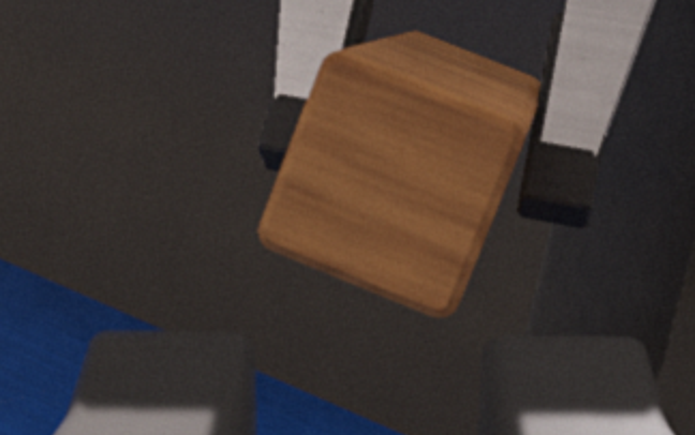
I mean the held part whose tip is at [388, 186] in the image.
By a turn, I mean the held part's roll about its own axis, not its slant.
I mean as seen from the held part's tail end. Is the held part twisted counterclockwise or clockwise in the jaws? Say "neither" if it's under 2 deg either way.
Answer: Counterclockwise
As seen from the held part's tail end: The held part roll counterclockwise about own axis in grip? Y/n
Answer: Yes
